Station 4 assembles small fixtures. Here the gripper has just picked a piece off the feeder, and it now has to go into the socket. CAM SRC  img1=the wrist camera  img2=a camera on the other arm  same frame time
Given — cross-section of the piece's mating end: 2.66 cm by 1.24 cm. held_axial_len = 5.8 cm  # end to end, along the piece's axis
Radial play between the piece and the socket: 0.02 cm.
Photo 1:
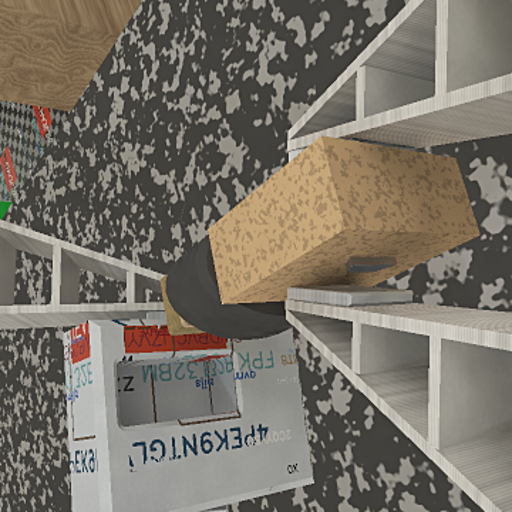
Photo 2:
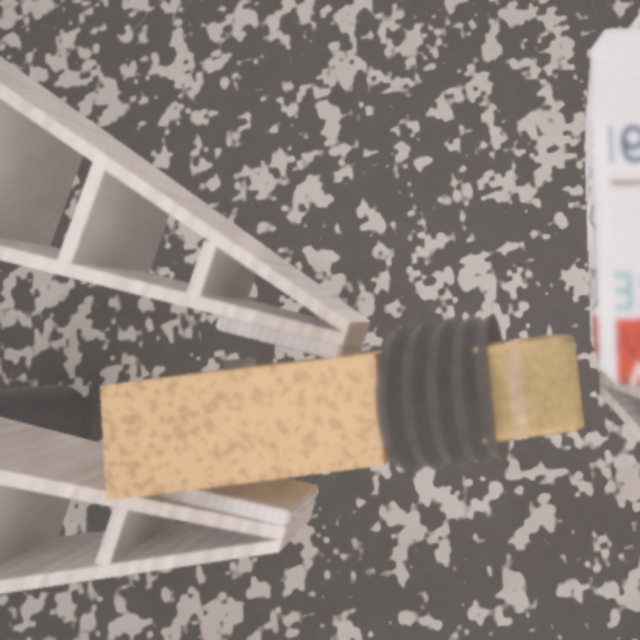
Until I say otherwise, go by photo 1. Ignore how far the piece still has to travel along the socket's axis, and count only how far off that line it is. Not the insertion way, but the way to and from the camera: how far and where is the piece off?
12.6 mm too far from the camera
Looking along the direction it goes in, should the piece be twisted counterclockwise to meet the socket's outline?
No.
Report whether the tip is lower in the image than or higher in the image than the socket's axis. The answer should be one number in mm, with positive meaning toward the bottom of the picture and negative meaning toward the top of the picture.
-14.1
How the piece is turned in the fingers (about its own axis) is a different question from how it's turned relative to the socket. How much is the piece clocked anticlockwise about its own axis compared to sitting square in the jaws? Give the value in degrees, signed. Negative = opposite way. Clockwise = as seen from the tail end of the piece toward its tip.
0
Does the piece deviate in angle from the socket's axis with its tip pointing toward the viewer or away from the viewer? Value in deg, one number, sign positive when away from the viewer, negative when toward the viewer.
1
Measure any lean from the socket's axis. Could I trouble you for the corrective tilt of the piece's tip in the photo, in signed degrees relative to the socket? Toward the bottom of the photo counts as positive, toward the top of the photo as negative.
-5°
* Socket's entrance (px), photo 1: (182,387)
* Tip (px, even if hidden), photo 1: (217,305)
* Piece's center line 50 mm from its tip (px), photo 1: (371,210)
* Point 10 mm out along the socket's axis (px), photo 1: (207,381)
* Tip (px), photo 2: (575,375)
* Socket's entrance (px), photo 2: (593,259)
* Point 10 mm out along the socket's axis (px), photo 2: (520,261)
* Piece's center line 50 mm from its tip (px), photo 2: (228,417)
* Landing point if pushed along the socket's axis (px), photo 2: (595,374)
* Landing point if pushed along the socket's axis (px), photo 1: (210,308)
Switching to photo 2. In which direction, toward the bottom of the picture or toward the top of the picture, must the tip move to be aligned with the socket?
Up
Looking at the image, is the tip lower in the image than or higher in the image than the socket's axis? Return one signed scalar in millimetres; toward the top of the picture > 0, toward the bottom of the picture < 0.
-16.4
